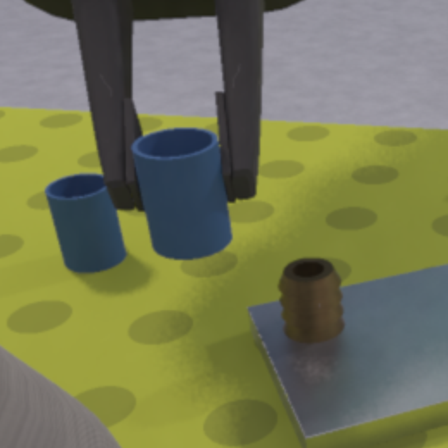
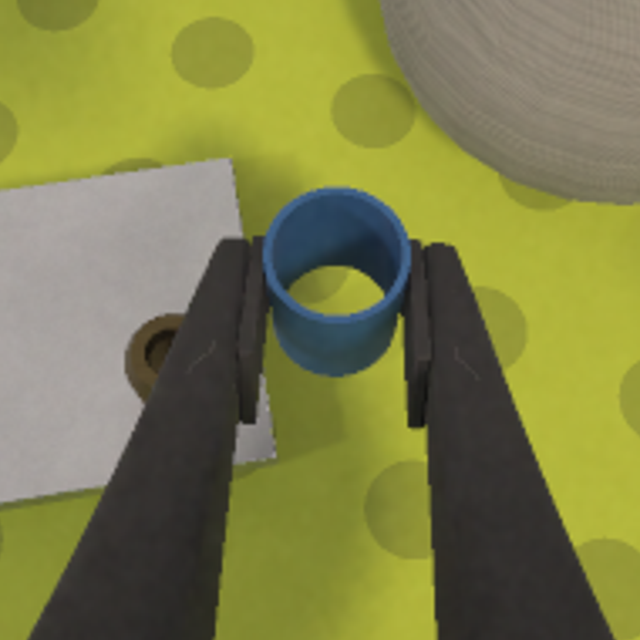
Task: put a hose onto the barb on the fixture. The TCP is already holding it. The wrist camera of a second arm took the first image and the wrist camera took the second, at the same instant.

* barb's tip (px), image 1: (308, 269)
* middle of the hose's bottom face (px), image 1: (192, 241)
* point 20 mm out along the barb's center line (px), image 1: (301, 200)
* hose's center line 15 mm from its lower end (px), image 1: (183, 186)
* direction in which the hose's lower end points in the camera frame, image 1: [0.01, 0.84, 0.54]
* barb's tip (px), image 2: (169, 352)
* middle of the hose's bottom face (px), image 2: (335, 317)
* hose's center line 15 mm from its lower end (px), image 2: (336, 283)
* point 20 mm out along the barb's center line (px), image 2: (149, 313)
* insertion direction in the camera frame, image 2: [-0.01, 0.34, 0.94]
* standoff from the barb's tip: 12.9 mm
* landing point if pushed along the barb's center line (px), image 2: (334, 341)
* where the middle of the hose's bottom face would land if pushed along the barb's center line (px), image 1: (200, 286)
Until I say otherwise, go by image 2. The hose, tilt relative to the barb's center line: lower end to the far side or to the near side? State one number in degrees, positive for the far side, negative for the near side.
0
